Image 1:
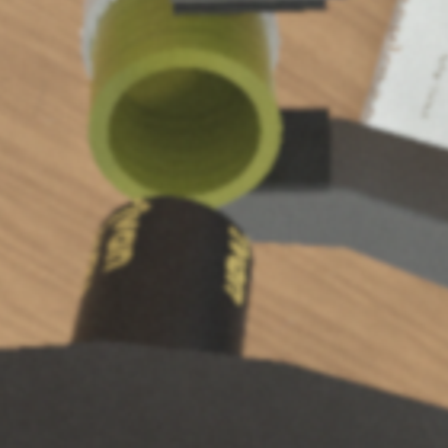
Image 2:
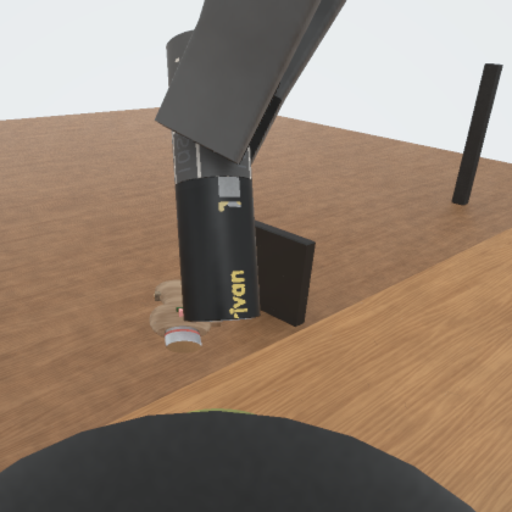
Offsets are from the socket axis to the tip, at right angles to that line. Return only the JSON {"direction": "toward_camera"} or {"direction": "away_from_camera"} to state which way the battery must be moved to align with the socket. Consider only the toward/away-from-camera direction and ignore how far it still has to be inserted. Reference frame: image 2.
{"direction": "toward_camera"}

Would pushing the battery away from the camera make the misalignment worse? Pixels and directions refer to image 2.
Yes

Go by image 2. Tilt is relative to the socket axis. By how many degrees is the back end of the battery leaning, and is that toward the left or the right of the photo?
4°, toward the left.

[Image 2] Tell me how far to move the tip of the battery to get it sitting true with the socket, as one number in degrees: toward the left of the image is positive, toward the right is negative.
4°

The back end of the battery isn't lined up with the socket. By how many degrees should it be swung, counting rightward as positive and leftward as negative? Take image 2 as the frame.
+4°

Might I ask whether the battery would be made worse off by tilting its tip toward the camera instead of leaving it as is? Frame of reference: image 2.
Yes

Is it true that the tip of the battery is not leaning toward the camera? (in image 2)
No
